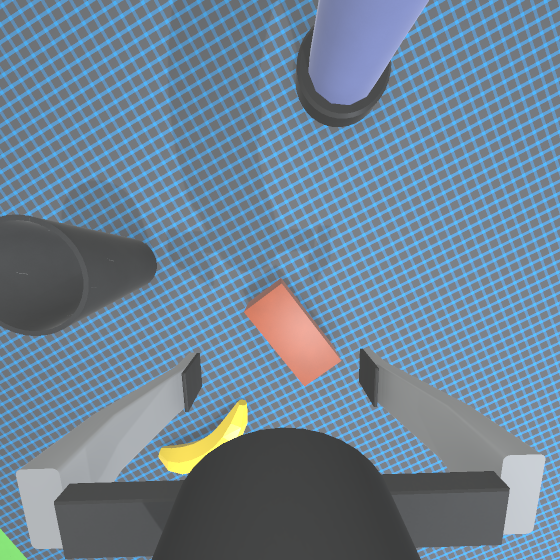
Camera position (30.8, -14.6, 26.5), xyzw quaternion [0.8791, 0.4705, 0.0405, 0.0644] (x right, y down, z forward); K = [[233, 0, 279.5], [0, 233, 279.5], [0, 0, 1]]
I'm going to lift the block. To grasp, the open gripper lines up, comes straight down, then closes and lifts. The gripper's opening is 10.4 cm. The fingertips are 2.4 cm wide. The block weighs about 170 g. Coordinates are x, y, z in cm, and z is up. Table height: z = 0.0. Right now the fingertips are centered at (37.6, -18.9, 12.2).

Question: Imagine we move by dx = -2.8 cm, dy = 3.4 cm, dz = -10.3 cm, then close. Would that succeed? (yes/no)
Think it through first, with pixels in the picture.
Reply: Open fingertips: (242, 280) and (339, 278)
Their height above the table: 1.9 cm
Way in: clear.
The fingers overlap it by 2.0 cm from their tips.
They meet a corner or a slope.
That's too steep for friction to hold.
Answer: no

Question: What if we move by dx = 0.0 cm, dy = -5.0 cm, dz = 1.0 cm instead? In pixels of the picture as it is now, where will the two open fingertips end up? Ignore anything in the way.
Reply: (131, 419) and (296, 415)

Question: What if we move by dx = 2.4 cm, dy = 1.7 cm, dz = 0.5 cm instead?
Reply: (242, 388) and (403, 383)

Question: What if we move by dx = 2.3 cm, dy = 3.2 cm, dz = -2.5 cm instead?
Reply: (263, 353) and (398, 349)

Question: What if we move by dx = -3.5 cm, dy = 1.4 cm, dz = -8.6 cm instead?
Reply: (219, 289) and (324, 286)
